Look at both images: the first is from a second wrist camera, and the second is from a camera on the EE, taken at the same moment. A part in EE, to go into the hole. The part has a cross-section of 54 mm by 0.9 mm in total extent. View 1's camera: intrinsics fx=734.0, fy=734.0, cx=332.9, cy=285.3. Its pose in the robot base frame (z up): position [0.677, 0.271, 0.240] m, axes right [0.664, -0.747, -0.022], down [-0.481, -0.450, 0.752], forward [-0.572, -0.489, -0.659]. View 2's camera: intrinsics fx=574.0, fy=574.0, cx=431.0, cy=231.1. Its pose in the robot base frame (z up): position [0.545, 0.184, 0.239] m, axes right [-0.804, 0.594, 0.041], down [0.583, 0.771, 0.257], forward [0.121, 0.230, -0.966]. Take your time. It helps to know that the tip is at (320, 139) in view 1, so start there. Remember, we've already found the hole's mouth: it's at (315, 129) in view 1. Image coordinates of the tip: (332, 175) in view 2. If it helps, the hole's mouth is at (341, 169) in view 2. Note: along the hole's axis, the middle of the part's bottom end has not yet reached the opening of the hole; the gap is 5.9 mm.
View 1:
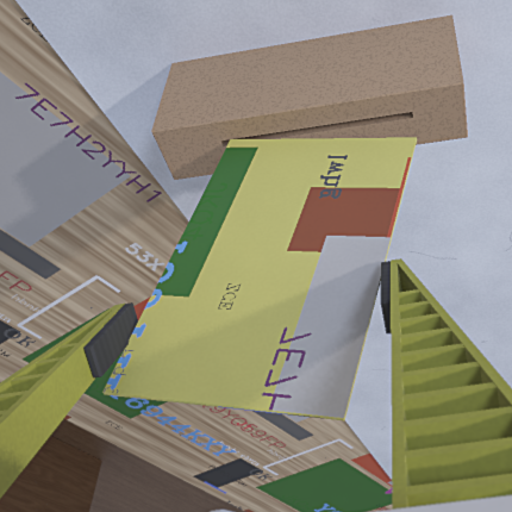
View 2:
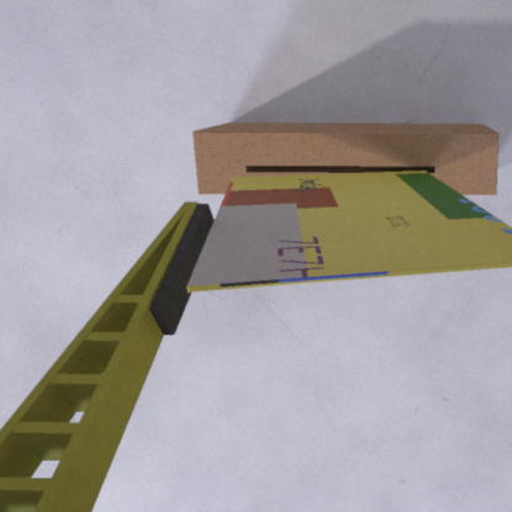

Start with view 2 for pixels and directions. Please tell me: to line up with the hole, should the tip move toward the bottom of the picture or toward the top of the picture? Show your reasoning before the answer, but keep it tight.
Tip at (332, 175), hole at (341, 169)
Gap along the axis ≈ 5.9 mm
Pushed straight in, it lands at (335, 171)
Its miss has a component of 2.5 px toward the bottom of the picture
Scale that way ≈ 3.39 px/mm
Offset = 2.5 / 3.39 = 0.7 mm
Answer: up

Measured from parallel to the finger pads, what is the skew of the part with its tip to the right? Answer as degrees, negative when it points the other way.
-16

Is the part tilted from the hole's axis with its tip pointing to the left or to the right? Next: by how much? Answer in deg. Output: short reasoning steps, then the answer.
Tip at (332, 175)
50 mm back along its center line: (355, 216)
If it were straight, that would be at (301, 215)
The difference has a component of 53.5 px to the right
At about 5.01 px/mm, that's 53.5 / 5.01 = 10.7 mm
Its rear end leans asin(10.7 / 50) = 12° that way, so its tip points to the left
Answer: left, 12°

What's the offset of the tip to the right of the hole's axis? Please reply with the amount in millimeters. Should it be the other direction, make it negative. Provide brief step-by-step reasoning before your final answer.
Tip at (332, 175), hole at (341, 169)
Gap along the axis ≈ 5.9 mm
Pushed straight in, it lands at (335, 171)
Its miss has a component of 6.1 px to the left
Scale that way ≈ 3.43 px/mm
Offset = 6.1 / 3.43 = 1.8 mm
Answer: -1.8
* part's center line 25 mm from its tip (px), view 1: (296, 201)
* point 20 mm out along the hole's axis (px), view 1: (312, 175)
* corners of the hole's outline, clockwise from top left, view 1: (222, 140), (411, 111), (412, 117), (224, 146)
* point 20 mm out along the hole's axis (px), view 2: (332, 181)
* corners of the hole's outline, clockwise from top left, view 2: (247, 165), (433, 166), (433, 173), (247, 172)
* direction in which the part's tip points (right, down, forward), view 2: [-0.25, -0.26, 0.93]
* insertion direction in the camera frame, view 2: [-0.04, -0.26, 0.97]
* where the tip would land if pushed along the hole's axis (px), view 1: (320, 126)

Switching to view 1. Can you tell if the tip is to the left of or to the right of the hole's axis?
right

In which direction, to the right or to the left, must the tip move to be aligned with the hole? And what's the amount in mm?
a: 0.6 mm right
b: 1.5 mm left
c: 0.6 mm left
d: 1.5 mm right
b
